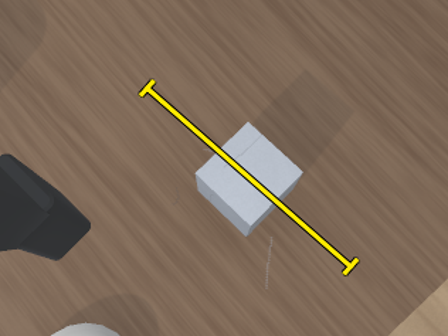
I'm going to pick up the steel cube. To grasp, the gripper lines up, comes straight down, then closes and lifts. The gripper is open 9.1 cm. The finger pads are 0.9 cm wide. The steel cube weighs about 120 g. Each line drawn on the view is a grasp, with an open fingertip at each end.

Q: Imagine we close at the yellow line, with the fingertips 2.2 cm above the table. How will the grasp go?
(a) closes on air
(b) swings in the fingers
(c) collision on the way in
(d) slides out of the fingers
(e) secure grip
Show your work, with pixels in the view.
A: Open fingertips: (147, 88) and (350, 266)
Way in: clear.
The fingers overlap it by 0.3 cm from their tips.
Width at the pads: 2.4 cm
Once gripped, the pads press on it head-on.
Weight: about 120 g
Center of mass: (247, 182), 0.0 cm horizontally from the middle of where it's gripped
The pads can hold that.
Answer: e
